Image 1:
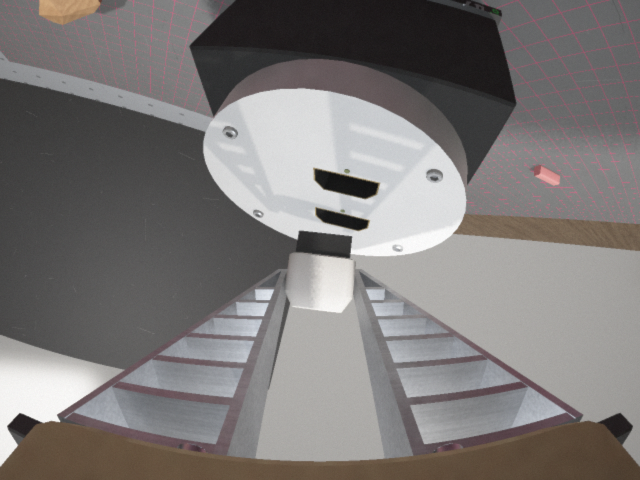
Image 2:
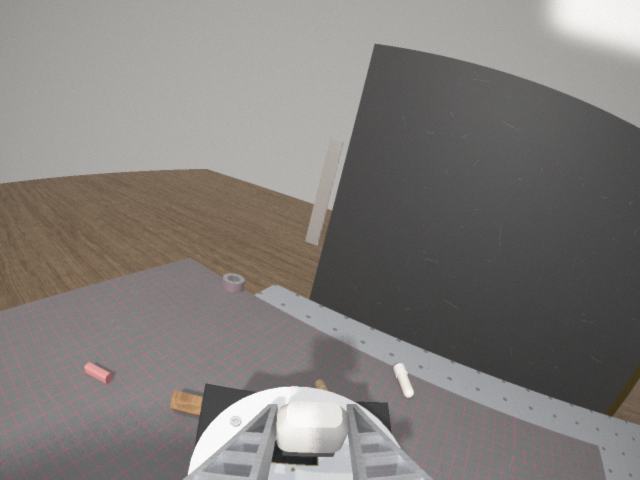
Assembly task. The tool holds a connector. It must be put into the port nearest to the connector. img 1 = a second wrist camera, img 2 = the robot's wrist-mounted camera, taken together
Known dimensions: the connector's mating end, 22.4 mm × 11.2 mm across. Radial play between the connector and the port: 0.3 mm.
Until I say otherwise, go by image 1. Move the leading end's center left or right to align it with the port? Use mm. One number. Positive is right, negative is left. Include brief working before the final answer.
Leading end at [325, 236], port at [341, 220]
Gap along the axis ≈ 8.6 mm
Pushed straight in, it lands at [330, 219]
Its miss has a component of 10.8 px left
Scale that way ≈ 2.28 px/mm
Offset = 10.8 / 2.28 = 4.7 mm
=> 4.7

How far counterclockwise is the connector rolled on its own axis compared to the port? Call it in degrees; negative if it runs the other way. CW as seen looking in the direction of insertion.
-1

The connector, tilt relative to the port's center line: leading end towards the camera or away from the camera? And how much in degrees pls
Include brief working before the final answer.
Leading end at [325, 236]
30 mm back along its center line: [317, 306]
If it were straight, that would be at [305, 302]
The difference has a component of 2.2 px away from the camera
At about 0.51 px/mm, that's 2.2 / 0.51 = 4.3 mm
Its rear end leans asin(4.3 / 30) = 8° that way, so its leading end points towards the camera
=> Towards, 8°

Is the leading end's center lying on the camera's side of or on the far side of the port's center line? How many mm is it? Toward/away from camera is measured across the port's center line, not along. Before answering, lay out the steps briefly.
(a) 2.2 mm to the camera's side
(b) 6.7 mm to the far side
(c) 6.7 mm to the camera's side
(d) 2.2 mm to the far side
Image 1: leading end at [325, 236], port at [341, 220]
Image 2: leading end at [307, 445], port at [293, 452]
Let g be the gap along the axis, d the offset away from image 1's camera, and s the offset to the right in image 1
s ≈ -4.7 mm
In image 1 it looks 8.6 mm out along the axis: 0.89 g + 0.46 d + 0.01 s = 8.6
In image 2 it looks 6.7 mm out along the axis: 0.28 g + 0.79 d - 0.54 s = 6.7
Solving: g = 8.6 mm, d = 2.2 mm
=> d
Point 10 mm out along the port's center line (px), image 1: [336, 240]
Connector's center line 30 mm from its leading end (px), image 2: [314, 415]
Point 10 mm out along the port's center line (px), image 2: [297, 447]
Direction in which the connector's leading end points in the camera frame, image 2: [-0.11, 0.85, 0.51]
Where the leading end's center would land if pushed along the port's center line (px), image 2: [303, 449]

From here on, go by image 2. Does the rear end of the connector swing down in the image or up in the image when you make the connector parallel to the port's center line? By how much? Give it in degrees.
Down, 9°
